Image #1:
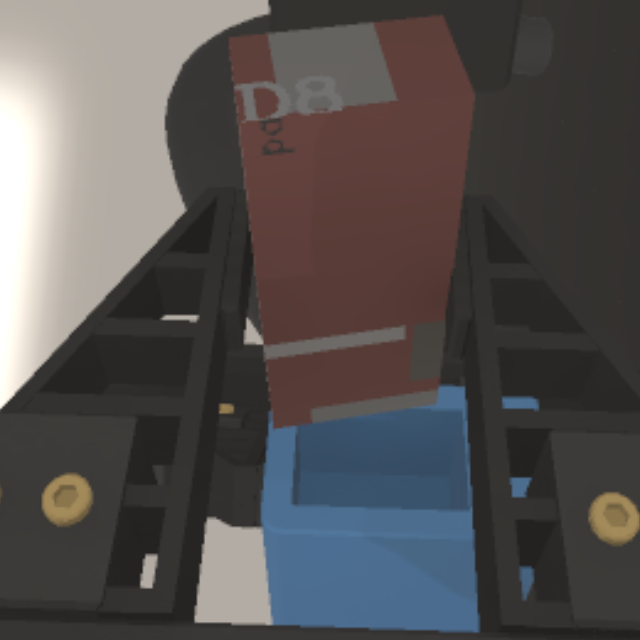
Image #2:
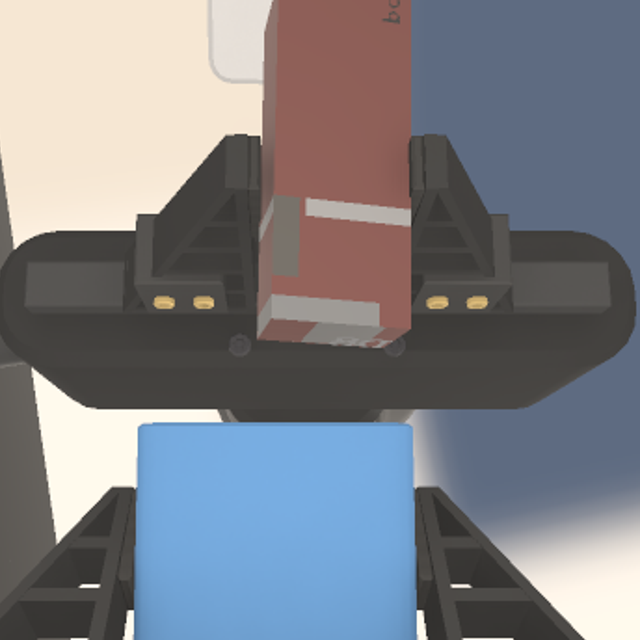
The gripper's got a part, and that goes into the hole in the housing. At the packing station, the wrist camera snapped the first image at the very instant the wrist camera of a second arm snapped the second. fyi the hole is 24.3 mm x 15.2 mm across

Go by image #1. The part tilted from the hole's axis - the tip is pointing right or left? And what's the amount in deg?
right, 1°
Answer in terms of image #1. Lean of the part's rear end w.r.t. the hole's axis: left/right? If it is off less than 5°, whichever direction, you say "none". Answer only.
none
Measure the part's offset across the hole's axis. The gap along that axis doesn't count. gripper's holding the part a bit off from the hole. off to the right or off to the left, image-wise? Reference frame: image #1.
to the left
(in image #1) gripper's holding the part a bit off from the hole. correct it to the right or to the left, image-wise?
to the right
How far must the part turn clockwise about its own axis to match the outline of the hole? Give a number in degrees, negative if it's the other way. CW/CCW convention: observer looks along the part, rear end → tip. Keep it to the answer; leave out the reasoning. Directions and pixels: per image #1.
+11
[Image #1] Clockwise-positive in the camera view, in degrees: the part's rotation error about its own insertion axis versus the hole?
-11°
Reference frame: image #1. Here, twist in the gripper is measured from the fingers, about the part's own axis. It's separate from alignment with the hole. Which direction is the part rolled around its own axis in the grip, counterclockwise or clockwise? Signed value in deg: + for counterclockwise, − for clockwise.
+11
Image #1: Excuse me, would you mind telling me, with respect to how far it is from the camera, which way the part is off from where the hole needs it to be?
Too far from the camera
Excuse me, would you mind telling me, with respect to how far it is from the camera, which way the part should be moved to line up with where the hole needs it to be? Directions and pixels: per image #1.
Nearer the camera
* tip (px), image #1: (348, 375)
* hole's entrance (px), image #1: (380, 455)
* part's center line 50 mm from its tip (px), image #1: (347, 91)
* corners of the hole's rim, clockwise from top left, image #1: (298, 404), (462, 410), (469, 511), (291, 505)
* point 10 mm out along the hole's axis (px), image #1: (383, 419)
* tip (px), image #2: (331, 334)
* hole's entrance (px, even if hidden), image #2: (298, 432)
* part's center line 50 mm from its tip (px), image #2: (335, 34)
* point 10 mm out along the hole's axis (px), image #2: (298, 370)
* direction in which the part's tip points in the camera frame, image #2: [-0.02, 0.99, -0.10]
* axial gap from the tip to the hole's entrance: 15 mm
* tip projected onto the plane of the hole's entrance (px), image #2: (331, 430)
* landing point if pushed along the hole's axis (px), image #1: (345, 432)
